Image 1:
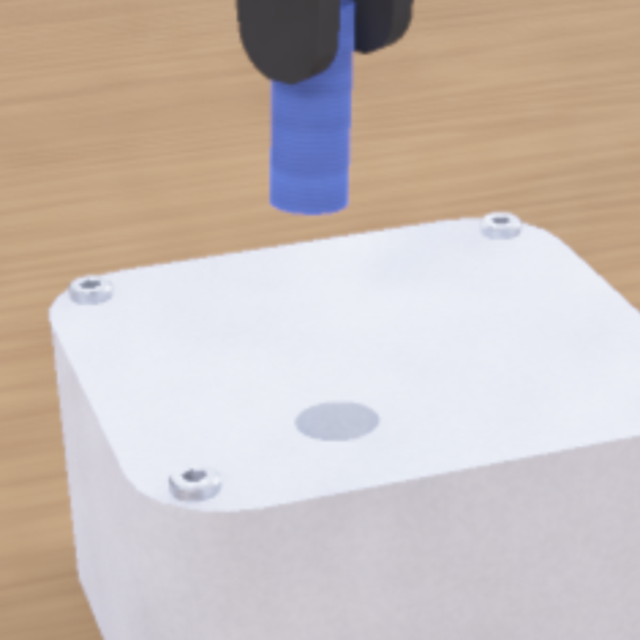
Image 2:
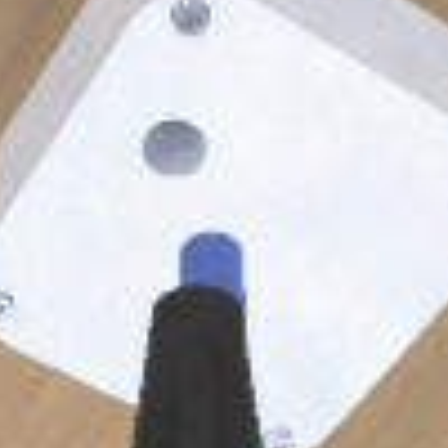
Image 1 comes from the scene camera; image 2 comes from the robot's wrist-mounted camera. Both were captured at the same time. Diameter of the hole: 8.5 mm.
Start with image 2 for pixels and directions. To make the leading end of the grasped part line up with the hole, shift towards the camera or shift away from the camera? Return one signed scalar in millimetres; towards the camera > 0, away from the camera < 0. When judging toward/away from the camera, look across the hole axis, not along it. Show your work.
Image 2: leading end at (211, 256), hole at (174, 148)
Image 1: leading end at (308, 202), hole at (337, 421)
Let g be the gap along the axis, d the offset away from image 2's camera, and s the offset to the right in image 2
s ≈ 4.4 mm
In image 2 it looks 12.2 mm out along the axis: 0.49 g + 0.87 d - 0.02 s = 12.2
In image 1 it looks 21.0 mm out along the axis: 0.88 g + 0.36 d + 0.31 s = 21.0
Solving: g = 21.5 mm, d = 2.0 mm
Answer: 2.0

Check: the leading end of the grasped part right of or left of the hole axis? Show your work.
Leading end at (211, 256), hole at (174, 148)
Gap along the axis ≈ 21.4 mm
Pushed straight in, it lands at (209, 163)
Its miss has a component of 34.7 px right
Scale that way ≈ 7.91 px/mm
Offset = 34.7 / 7.91 = 4.4 mm
Answer: right

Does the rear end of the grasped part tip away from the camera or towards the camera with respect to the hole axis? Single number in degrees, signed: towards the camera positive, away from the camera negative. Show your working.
If it were straight, the grasped part would be seen about 33° from end-on
It's seen about 39° from end-on
Its rear end leans 39 - 33 = 6° away from the camera, so its leading end points towards the camera
Answer: -6
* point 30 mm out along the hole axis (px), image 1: (326, 132)
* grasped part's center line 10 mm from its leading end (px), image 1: (311, 100)
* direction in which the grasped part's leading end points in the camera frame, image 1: [-0.05, 0.91, 0.41]
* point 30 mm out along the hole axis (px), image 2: (172, 282)
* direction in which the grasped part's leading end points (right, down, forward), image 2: [0.00, -0.68, 0.74]
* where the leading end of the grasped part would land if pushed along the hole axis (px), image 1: (316, 400)

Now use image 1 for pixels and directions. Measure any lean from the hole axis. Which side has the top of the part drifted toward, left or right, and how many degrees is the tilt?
Right, 4°

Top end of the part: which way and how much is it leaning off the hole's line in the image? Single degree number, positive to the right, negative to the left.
4°
